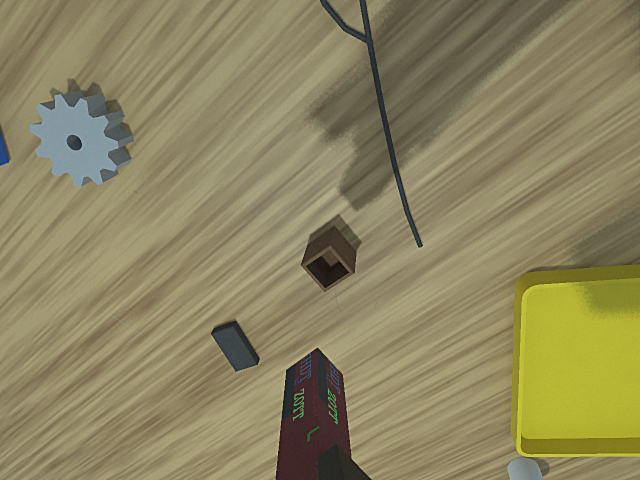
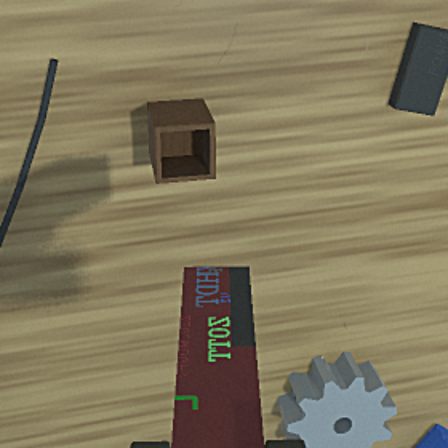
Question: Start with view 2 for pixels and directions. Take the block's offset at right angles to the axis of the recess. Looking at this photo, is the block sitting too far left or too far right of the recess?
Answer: It's sitting too far left.
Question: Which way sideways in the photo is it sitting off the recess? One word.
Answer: left
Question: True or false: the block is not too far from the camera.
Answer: True
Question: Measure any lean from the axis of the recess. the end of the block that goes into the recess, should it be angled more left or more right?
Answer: left
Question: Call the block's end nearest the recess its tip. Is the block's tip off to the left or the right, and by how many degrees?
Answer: The right, 10°
